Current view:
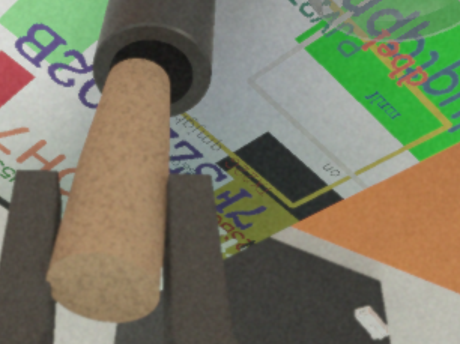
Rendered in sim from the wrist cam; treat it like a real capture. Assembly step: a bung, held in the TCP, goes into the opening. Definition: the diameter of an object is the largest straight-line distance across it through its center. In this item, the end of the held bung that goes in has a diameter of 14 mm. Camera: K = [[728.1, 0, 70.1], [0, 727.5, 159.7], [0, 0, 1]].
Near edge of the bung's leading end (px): (142, 59)
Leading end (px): (138, 84)
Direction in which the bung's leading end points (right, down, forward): [0.17, -0.68, 0.71]
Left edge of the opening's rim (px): (109, 68)
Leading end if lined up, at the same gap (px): (150, 79)
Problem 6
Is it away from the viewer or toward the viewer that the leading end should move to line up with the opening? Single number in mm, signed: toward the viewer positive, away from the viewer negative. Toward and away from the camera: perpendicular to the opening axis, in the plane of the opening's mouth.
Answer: 1.4
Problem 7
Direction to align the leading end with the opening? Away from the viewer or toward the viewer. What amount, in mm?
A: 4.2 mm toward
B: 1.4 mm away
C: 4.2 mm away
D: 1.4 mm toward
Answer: D
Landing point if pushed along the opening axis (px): (139, 79)
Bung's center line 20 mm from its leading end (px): (124, 164)
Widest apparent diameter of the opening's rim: 84 px
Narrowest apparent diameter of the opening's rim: 67 px
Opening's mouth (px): (150, 74)
